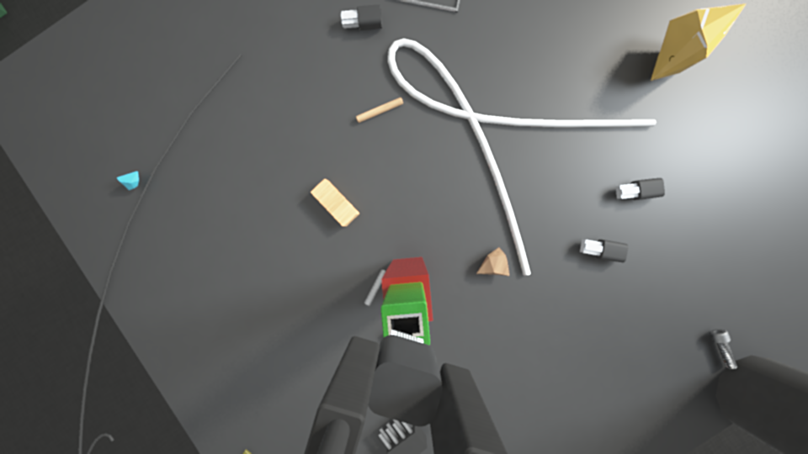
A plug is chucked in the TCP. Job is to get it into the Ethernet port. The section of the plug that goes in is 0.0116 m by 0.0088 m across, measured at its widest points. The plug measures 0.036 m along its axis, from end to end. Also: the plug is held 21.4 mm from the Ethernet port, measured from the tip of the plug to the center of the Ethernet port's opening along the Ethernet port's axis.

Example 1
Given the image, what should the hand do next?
Roll the plug 22 deg counterclockwise, as seen from its tail end. Then push it straight in.
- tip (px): (404, 343)
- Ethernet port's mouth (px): (405, 325)
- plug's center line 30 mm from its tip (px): (404, 382)
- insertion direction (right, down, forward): [0.02, 0.01, 1.00]
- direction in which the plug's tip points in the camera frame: [0.00, 0.00, 1.00]
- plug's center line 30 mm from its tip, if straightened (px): (402, 381)
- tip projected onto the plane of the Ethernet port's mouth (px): (405, 325)
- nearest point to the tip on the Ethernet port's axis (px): (404, 343)
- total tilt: 1 deg
